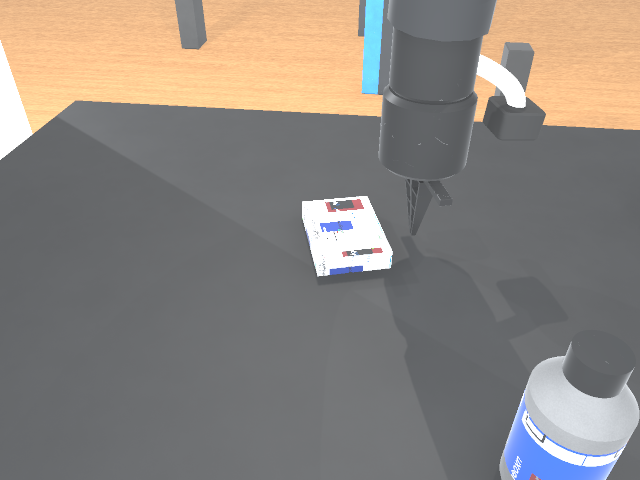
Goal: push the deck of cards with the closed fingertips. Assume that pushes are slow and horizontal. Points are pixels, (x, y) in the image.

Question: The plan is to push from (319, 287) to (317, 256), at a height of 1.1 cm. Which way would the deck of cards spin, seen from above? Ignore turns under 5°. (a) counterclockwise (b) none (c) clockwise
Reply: c
